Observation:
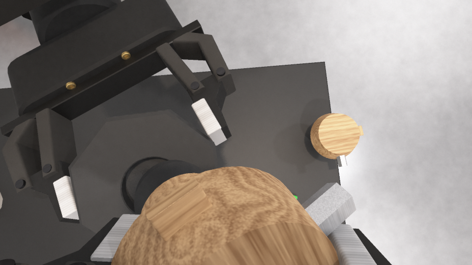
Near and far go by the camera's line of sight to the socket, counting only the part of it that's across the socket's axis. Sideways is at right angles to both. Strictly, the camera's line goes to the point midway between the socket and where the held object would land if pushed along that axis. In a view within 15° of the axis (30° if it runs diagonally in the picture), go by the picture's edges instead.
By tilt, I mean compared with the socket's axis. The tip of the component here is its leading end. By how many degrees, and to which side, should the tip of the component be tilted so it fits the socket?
22.1° to the right
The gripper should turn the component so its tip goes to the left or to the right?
So the tip goes to the right.
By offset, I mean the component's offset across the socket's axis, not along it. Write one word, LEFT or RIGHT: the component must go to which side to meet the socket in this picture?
LEFT
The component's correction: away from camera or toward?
Away from the camera.
